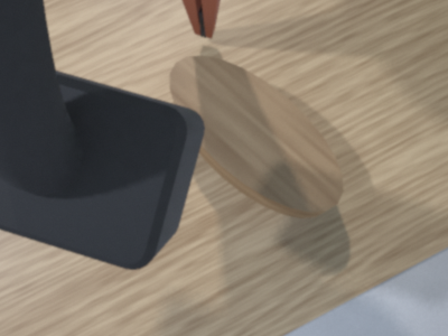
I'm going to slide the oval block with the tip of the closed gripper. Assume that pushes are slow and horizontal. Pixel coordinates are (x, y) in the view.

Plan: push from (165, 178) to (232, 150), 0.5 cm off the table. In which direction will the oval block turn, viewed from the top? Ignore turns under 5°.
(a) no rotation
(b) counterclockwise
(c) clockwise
a
